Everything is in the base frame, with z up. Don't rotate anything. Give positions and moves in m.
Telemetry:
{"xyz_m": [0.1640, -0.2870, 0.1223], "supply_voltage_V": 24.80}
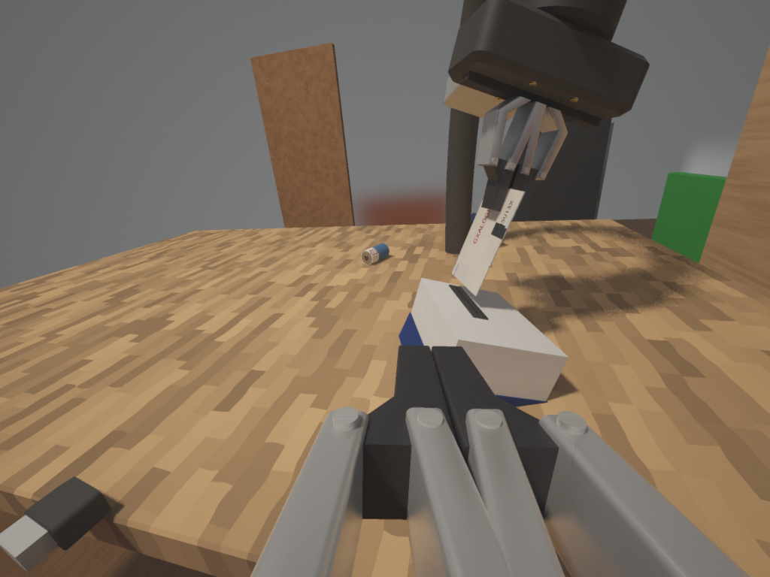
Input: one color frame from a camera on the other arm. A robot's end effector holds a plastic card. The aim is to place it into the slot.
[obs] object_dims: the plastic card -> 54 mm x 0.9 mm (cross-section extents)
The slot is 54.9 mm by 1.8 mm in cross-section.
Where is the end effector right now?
[0.1640, -0.2870, 0.1223]
